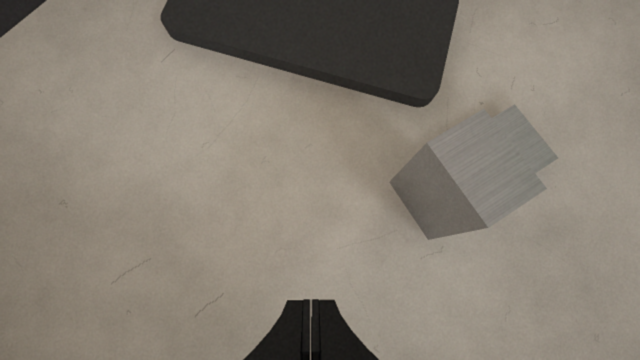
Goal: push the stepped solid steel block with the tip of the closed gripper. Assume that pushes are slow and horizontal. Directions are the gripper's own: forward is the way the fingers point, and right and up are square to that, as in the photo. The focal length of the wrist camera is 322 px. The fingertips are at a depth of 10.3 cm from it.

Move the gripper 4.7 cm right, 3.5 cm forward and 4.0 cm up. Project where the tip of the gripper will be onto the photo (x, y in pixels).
[440, 156]

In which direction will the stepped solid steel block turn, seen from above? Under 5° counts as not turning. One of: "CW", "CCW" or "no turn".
CW

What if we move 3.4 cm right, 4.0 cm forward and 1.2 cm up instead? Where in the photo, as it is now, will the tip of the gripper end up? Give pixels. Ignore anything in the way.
[392, 214]

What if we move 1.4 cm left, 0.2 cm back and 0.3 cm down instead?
[265, 325]

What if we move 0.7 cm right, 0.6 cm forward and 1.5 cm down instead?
[330, 329]

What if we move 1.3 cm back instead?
[310, 349]
